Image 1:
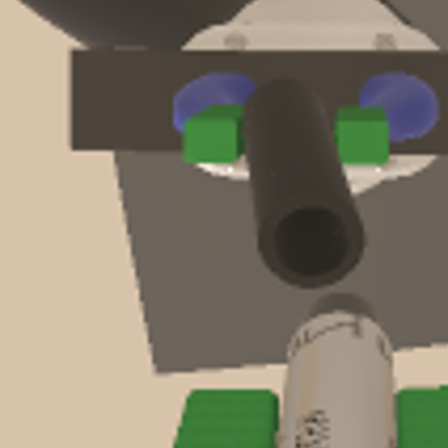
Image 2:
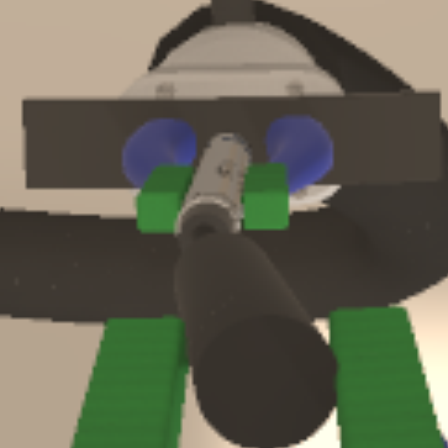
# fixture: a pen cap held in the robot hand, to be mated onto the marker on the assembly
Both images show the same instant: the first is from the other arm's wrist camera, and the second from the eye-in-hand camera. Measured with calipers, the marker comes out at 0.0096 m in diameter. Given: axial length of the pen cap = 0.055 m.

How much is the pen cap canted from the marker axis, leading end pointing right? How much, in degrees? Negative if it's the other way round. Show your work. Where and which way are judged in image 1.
Leading end at (311, 241)
50 mm back along its center line: (285, 126)
If it were straight, that would be at (323, 142)
The difference has a component of 39.1 px left
At about 6.08 px/mm, that's 39.1 / 6.08 = 6.4 mm
Its back end leans asin(6.4 / 50) = 7° that way, so its leading end points right
=> 7
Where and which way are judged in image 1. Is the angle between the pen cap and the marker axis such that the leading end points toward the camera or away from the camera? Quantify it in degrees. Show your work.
Leading end at (311, 241)
50 mm back along its center line: (285, 126)
If it were straight, that would be at (323, 142)
The difference has a component of 13.5 px toward the camera
At about 5.75 px/mm, that's 13.5 / 5.75 = 2.3 mm
Its back end leans asin(2.3 / 50) = 3° that way, so its leading end points away from the camera
=> 3° away
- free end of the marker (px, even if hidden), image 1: (342, 311)
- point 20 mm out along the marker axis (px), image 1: (344, 252)
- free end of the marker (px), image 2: (202, 245)
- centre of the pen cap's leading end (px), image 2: (223, 279)
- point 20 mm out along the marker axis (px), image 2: (194, 275)
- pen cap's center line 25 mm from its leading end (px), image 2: (239, 317)
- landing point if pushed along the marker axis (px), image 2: (229, 243)
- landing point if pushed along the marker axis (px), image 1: (304, 309)
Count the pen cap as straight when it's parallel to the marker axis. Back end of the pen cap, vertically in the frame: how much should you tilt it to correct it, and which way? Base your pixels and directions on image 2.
4°, down
